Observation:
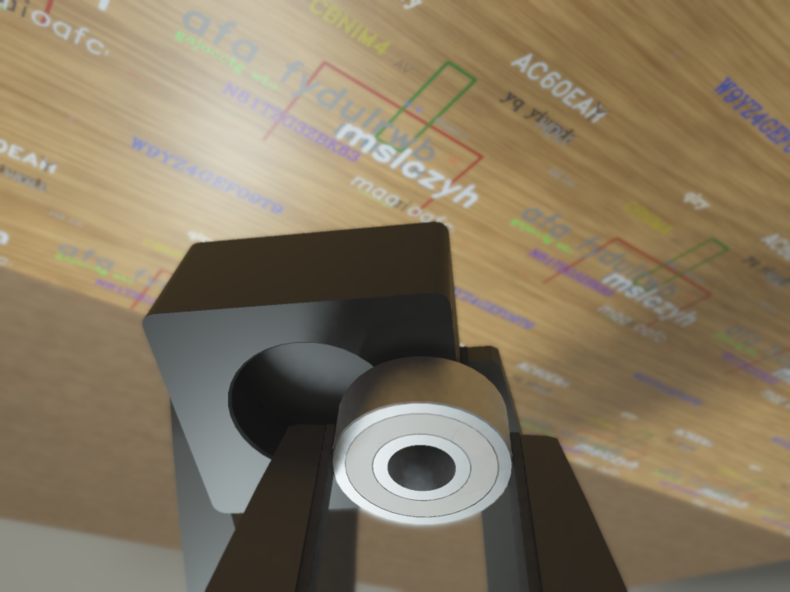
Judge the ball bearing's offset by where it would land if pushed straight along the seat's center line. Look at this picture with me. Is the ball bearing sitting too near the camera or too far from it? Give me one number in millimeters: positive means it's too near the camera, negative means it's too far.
+2.7 mm
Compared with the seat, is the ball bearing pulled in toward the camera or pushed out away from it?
Pulled in
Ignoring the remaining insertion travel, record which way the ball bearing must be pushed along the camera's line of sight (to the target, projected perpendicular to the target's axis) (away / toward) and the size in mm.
Away, 2.7 mm
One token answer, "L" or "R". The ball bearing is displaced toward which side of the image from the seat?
R
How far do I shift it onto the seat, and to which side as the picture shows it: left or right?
21.5 mm to the left
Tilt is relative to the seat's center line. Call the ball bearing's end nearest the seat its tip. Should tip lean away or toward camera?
away
